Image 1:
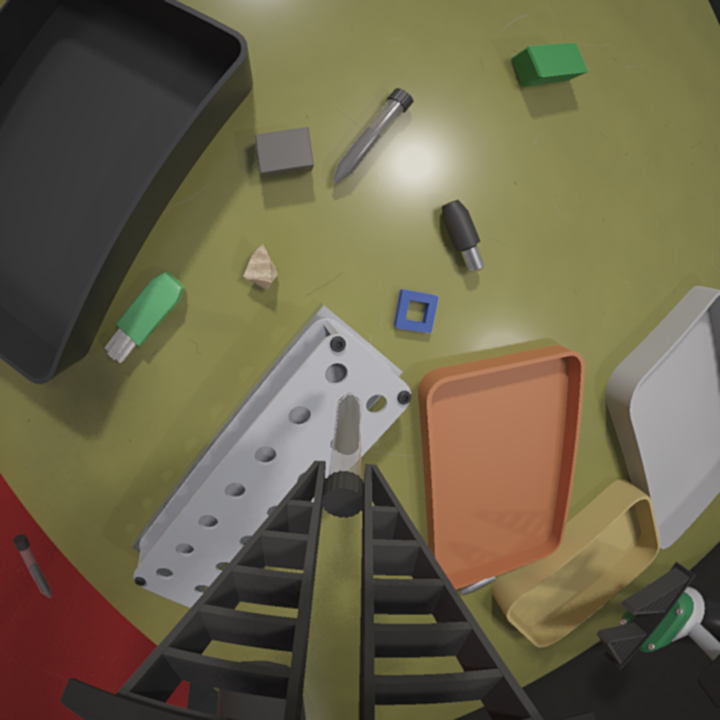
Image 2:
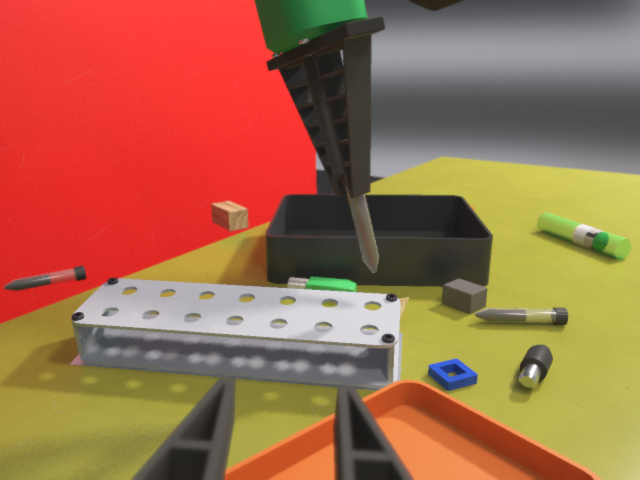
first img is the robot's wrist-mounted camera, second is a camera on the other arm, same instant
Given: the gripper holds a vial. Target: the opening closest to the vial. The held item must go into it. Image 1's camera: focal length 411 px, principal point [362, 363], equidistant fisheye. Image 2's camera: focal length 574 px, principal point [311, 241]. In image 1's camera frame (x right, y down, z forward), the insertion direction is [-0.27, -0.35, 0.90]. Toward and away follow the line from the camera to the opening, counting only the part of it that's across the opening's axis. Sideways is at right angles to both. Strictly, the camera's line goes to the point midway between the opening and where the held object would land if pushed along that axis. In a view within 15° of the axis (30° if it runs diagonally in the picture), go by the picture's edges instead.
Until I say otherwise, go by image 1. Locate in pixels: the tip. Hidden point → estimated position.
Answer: [350, 394]
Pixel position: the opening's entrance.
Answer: [336, 374]
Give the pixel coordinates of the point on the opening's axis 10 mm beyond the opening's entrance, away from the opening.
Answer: [341, 382]
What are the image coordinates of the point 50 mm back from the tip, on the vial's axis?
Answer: [344, 479]
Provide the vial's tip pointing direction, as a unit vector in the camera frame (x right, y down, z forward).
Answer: [0.01, -0.43, 0.90]
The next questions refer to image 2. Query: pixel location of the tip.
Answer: [374, 272]
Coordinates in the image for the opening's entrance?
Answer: [372, 305]
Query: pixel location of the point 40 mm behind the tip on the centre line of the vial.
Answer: [358, 205]
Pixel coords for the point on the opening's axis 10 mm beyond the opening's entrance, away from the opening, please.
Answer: [372, 290]
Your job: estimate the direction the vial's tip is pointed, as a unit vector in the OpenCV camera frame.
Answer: [0.24, 0.94, 0.22]
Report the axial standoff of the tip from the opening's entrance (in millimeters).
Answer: 22.5 mm
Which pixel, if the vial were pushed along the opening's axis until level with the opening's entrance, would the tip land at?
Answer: [373, 305]
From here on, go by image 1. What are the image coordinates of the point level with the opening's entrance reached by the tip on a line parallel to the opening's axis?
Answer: [337, 373]
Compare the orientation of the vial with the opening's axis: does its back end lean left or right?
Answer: left
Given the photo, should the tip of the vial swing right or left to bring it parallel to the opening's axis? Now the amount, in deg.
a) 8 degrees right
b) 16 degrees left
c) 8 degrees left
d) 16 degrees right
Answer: b
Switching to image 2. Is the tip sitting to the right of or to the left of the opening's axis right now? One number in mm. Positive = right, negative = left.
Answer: +0.6
